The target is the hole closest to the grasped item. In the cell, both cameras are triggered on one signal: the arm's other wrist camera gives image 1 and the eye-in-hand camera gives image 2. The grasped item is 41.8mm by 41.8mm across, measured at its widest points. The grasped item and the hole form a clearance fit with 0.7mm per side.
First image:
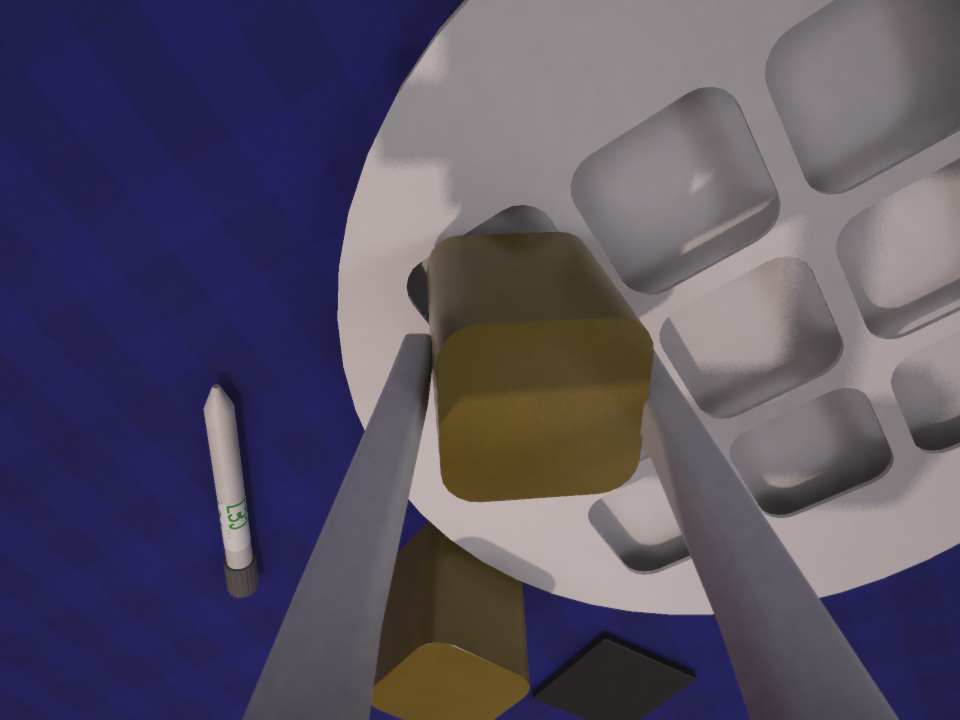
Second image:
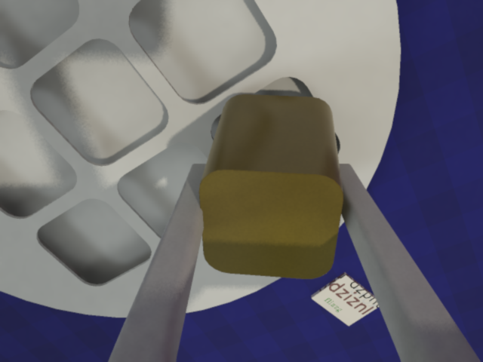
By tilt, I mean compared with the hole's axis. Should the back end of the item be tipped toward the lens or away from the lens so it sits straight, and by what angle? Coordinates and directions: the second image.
Toward the lens, 3°

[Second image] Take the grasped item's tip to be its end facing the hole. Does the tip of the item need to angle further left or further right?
Further left

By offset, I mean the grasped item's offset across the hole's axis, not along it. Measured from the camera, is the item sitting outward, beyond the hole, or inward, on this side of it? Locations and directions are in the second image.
Inward

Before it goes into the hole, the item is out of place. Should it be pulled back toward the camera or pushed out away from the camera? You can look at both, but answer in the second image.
Pushed out

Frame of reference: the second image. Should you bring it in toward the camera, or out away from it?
Out away from it

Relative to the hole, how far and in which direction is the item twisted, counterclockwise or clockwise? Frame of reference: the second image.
It's twisted 34° clockwise.

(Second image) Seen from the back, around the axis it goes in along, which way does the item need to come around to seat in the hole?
Counterclockwise
